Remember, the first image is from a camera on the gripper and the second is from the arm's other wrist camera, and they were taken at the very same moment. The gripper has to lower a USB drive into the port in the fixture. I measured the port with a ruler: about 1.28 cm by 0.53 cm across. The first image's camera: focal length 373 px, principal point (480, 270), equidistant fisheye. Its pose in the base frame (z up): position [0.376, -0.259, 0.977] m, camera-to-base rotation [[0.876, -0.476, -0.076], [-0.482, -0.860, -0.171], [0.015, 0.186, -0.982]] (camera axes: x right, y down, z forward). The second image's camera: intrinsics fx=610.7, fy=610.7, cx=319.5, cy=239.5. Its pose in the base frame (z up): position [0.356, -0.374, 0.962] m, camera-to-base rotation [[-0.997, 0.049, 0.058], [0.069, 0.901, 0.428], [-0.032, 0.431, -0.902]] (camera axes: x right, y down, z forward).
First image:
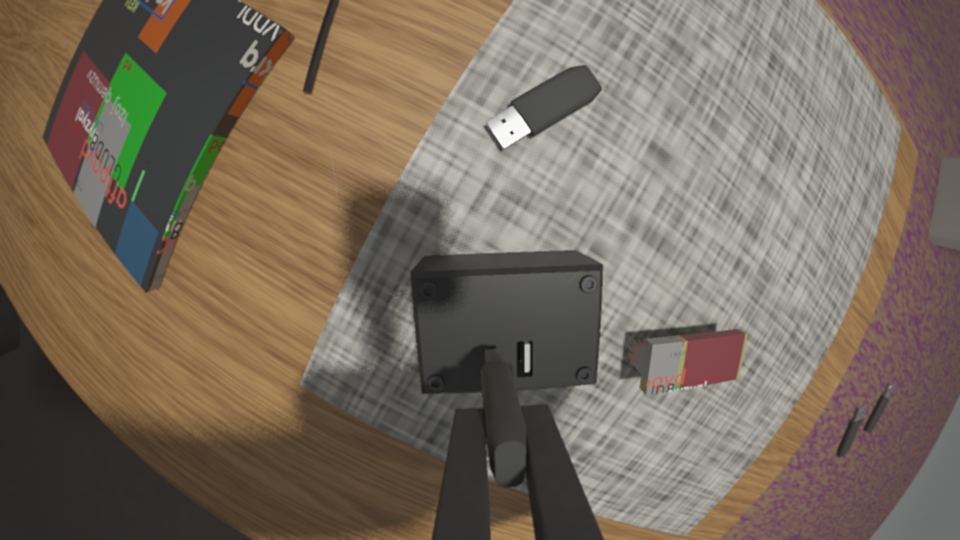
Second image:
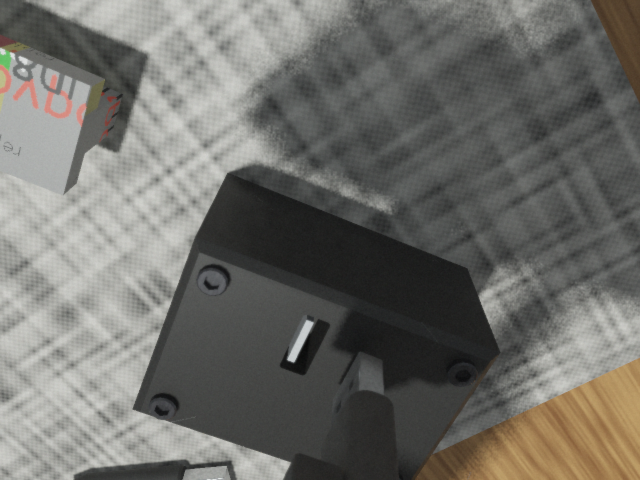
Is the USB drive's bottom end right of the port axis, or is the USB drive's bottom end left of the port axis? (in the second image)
Right

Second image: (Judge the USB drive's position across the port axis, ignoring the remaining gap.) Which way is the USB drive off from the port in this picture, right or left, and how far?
Right, 9.7 mm
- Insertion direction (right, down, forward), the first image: [-0.02, -0.19, 0.98]
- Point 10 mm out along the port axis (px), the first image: (529, 373)
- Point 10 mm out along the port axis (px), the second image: (301, 380)
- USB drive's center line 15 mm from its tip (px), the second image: (356, 440)
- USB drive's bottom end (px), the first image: (492, 367)
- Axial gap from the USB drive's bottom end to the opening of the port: 0.0044 m

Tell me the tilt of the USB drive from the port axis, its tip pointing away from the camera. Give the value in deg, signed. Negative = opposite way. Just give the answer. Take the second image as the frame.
0.6
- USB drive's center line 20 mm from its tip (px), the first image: (498, 400)
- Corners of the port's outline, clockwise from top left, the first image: (516, 341), (533, 340), (532, 376), (516, 377)
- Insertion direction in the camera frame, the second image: [0.03, -0.43, 0.90]

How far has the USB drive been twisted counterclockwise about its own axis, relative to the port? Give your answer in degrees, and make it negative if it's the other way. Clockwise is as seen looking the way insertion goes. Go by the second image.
0.0

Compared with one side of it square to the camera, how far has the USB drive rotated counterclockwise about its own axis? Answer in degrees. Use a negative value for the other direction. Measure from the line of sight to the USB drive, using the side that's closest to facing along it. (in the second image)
-23.8
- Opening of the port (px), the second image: (304, 345)
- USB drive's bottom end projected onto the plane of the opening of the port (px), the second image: (356, 365)

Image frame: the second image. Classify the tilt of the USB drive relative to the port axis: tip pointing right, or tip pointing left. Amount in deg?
1.7° right

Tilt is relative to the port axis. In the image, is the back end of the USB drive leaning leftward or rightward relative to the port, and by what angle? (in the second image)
Leftward, 1.7°
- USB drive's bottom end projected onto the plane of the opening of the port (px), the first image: (491, 361)
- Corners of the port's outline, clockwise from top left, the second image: (304, 313), (331, 323), (304, 376), (278, 367)
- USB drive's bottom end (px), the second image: (357, 380)
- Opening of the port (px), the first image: (524, 359)

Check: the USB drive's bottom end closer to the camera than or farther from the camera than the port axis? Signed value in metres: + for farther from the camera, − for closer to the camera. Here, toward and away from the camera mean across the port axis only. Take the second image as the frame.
0.0039

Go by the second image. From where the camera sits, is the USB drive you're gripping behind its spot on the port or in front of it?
Behind
